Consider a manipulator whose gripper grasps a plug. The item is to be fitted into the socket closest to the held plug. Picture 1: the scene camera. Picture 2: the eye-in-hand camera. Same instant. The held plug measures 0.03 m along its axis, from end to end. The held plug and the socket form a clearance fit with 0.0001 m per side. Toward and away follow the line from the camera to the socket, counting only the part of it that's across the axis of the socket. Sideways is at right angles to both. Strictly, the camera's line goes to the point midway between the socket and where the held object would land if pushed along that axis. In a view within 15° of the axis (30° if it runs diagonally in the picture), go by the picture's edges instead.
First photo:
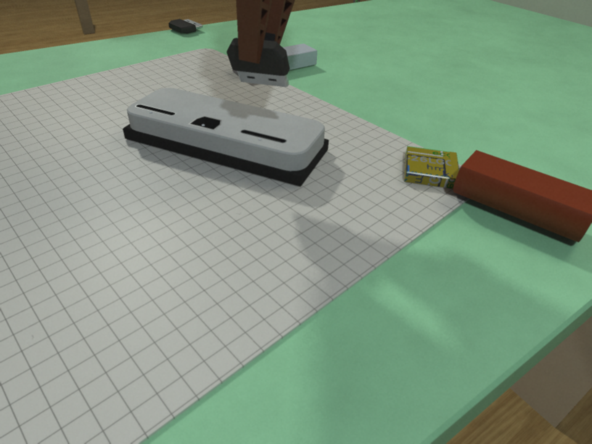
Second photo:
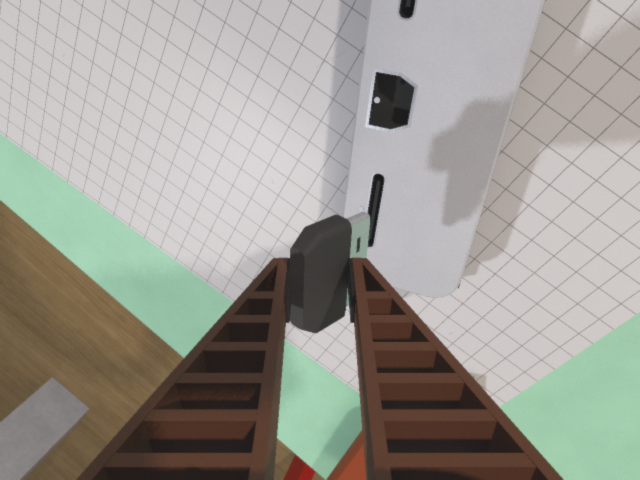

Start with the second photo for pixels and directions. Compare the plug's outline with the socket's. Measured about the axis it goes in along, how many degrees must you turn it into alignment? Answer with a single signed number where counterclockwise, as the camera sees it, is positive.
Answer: -4.8 degrees

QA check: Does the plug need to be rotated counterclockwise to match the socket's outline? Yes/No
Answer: No

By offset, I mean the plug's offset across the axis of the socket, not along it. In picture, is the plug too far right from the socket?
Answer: Yes

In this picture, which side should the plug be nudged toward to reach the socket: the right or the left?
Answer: It should be nudged toward the left.

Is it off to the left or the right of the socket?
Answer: right

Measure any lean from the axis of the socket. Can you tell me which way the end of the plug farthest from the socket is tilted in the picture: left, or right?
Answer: Left

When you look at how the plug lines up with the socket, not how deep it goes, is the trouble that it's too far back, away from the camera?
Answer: No

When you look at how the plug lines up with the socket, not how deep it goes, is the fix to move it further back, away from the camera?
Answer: Yes

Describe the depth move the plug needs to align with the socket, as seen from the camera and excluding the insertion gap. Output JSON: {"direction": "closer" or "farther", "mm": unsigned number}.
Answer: {"direction": "farther", "mm": 3.2}
